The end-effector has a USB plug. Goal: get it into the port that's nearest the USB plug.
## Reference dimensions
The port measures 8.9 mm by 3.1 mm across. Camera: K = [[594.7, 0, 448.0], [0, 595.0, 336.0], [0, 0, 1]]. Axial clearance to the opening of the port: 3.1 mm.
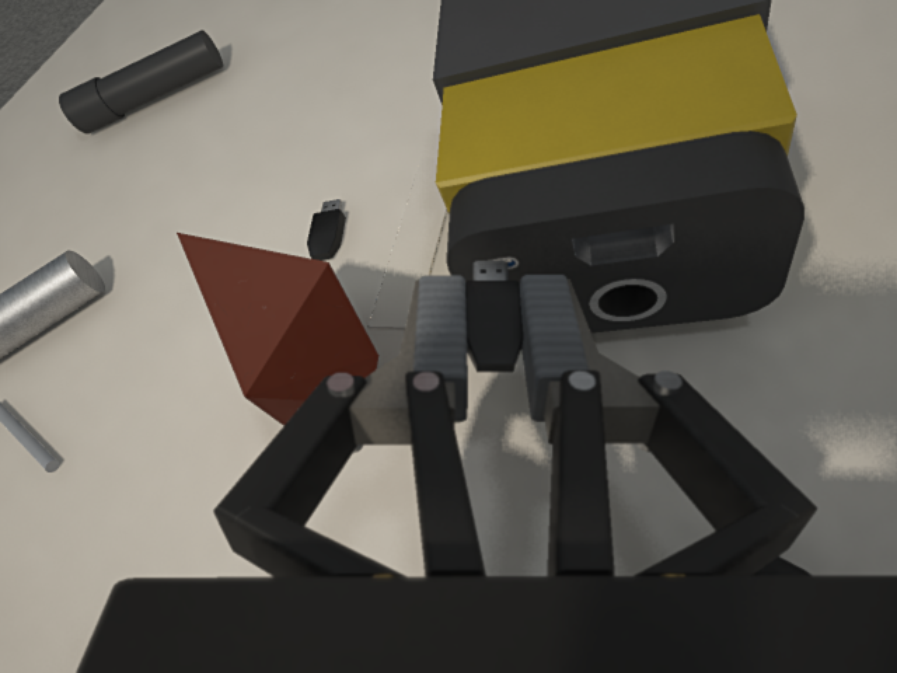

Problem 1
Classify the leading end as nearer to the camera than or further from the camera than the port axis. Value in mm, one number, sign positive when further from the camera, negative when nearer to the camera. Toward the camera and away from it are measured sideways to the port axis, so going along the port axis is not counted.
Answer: -4.4
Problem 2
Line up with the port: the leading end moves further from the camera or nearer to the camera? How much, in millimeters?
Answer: 4.4 mm further
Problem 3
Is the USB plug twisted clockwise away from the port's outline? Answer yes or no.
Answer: Yes
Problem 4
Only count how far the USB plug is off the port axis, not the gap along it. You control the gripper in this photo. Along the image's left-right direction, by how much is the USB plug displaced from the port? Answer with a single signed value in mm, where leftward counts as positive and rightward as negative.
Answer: +1.8 mm
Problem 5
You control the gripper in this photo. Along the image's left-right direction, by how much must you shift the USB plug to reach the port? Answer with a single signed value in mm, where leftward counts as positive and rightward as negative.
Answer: -1.8 mm
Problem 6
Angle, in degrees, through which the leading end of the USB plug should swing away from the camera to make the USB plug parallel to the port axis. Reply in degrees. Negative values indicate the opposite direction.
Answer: -2
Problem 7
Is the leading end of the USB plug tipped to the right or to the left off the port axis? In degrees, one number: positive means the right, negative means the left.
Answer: -3
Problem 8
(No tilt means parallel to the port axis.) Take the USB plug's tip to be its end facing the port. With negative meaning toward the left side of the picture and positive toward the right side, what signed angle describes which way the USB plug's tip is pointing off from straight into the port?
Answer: -3°
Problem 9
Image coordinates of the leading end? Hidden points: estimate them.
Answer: [490, 263]
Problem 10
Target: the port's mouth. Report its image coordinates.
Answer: [497, 264]
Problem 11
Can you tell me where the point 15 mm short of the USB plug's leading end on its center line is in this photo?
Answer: [492, 315]
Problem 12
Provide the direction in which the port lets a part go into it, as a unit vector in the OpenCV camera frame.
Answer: [0.05, -0.86, 0.51]
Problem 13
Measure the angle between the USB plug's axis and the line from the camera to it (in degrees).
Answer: 50
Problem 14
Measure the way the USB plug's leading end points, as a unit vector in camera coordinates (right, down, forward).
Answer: [0.00, -0.84, 0.54]
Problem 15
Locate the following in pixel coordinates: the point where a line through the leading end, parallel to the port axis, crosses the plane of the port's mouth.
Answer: [490, 253]
